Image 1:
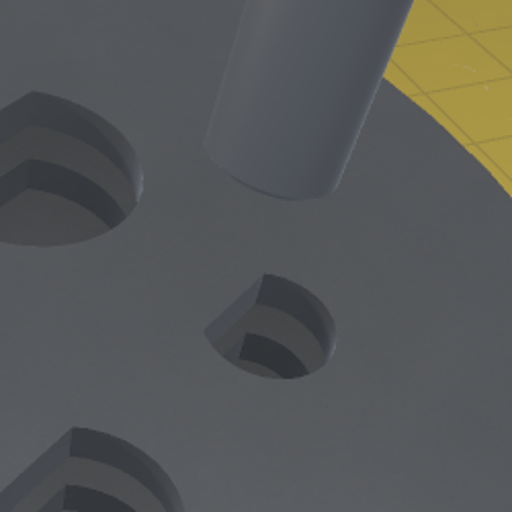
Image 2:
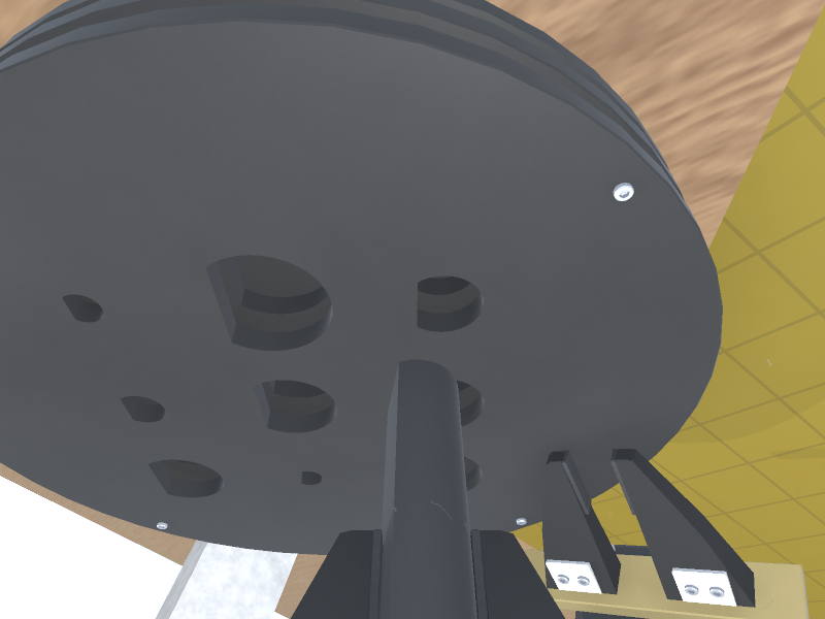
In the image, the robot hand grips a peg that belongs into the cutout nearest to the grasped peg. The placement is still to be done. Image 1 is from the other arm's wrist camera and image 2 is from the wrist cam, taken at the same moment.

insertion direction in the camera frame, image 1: [-0.26, 0.54, 0.80]
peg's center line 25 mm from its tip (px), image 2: (416, 476)
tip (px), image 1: (269, 162)
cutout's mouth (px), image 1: (269, 324)
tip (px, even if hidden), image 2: (416, 388)
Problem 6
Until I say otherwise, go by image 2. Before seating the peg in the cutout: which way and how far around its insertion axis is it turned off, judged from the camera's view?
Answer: clockwise 11°
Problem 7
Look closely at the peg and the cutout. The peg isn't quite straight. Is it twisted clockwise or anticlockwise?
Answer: clockwise
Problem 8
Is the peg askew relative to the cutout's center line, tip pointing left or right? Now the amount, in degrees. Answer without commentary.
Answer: 0°
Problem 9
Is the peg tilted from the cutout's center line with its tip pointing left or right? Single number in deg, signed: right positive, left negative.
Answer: 0
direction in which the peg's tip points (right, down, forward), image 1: [-0.34, 0.67, 0.66]
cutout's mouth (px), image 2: (442, 305)
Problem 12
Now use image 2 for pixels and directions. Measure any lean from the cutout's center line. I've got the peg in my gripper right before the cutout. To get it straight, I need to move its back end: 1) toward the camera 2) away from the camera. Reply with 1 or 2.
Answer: 2
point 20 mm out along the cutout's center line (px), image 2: (446, 366)
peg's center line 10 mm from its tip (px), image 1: (293, 93)
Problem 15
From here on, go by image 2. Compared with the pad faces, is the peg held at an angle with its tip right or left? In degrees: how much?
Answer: 0°
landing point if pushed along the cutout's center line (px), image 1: (231, 298)
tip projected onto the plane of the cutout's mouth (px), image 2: (414, 305)
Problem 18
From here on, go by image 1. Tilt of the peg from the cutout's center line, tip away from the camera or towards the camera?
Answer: towards
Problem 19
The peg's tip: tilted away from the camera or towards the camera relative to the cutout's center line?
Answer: towards
